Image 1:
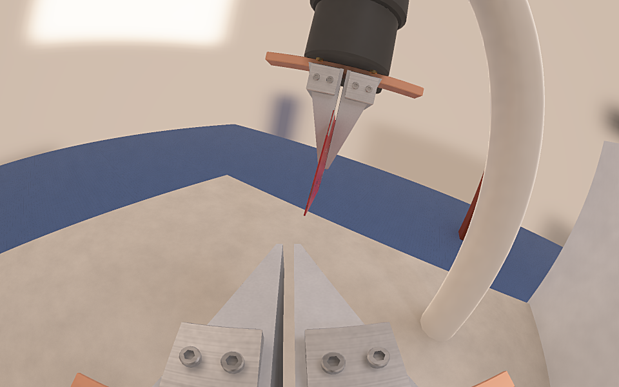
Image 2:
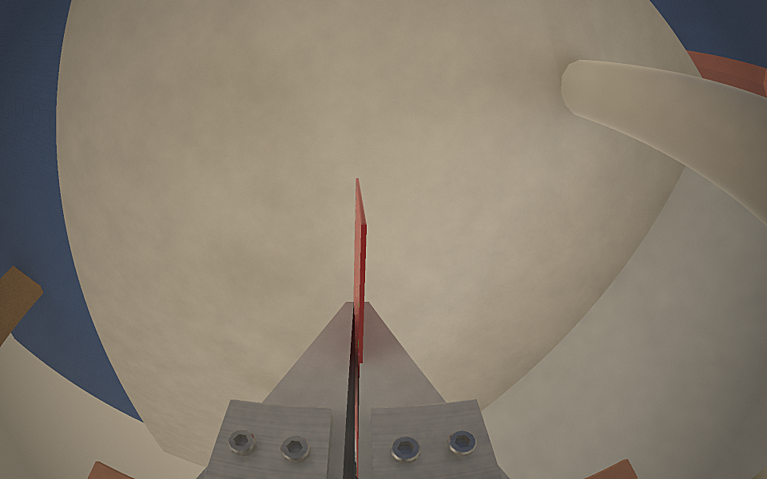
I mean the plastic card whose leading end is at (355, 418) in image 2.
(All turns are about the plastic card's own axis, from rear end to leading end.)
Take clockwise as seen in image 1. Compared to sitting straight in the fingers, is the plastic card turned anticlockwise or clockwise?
clockwise

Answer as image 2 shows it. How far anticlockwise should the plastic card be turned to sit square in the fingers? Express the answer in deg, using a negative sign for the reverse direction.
-2

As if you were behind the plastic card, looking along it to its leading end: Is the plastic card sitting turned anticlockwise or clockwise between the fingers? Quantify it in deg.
2° anticlockwise
